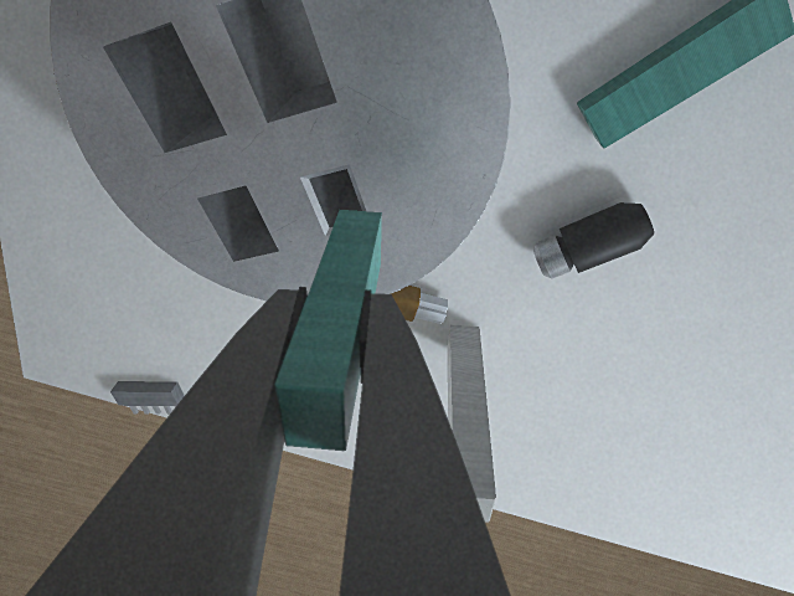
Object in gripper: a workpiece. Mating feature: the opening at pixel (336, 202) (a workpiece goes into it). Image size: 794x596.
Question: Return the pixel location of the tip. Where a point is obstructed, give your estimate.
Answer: [361, 237]
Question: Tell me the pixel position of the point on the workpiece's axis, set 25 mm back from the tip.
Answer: [347, 287]
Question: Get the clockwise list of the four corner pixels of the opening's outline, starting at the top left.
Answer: [307, 181], [346, 171], [364, 222], [328, 230]
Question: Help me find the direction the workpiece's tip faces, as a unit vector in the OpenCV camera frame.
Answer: [0.07, -0.60, 0.79]
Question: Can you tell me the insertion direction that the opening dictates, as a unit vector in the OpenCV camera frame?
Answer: [0.07, -0.60, 0.80]
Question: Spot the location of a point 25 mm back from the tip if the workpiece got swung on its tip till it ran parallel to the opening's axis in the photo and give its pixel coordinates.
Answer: [347, 286]
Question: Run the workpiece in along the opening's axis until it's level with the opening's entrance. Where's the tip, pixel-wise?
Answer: [373, 192]
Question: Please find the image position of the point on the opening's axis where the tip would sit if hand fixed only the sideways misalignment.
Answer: [318, 247]
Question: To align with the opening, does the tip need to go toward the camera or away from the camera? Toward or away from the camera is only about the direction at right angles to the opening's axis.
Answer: Away
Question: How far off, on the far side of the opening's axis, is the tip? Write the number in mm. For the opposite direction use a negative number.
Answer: -8.3
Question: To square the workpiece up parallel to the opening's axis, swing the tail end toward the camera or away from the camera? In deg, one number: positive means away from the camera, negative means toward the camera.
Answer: 0
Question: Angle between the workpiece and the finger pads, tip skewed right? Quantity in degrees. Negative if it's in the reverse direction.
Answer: 3
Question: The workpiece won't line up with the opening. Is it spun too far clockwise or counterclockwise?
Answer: It's spun 19° too far clockwise.
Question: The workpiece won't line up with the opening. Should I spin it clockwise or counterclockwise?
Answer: Spin it 19° counterclockwise.
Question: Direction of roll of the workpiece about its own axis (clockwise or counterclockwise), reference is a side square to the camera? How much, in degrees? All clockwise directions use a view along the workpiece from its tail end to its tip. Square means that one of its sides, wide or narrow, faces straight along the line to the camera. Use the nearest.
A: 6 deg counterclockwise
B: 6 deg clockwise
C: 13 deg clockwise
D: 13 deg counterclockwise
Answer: D
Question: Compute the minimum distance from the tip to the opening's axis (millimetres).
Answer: 13.7
